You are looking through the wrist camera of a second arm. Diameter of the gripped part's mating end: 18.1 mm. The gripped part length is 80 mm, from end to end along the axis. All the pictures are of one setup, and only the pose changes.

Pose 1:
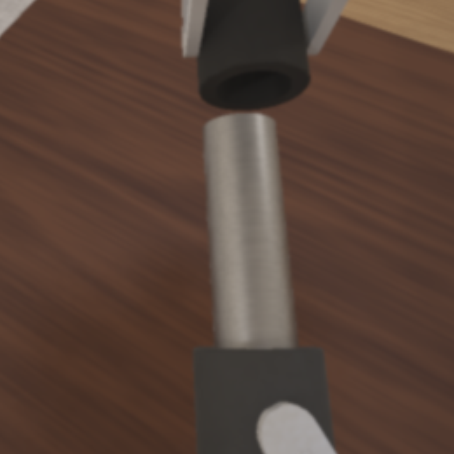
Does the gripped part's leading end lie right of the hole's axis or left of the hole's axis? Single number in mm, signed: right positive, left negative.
-4

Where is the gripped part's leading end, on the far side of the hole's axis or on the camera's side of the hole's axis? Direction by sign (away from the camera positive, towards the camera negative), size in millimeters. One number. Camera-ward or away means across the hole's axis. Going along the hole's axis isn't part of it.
3

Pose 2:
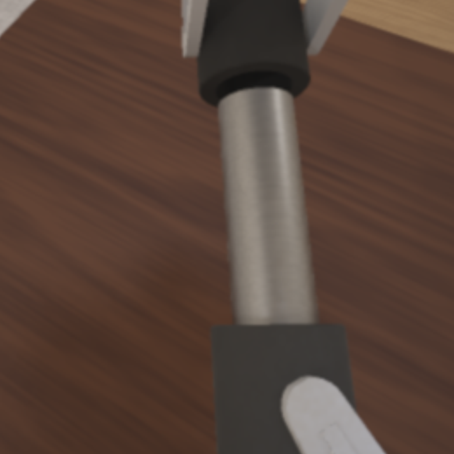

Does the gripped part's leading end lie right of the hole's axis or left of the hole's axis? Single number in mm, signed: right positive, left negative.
0

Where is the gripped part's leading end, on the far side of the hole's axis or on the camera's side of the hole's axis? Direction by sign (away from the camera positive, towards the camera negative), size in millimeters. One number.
0
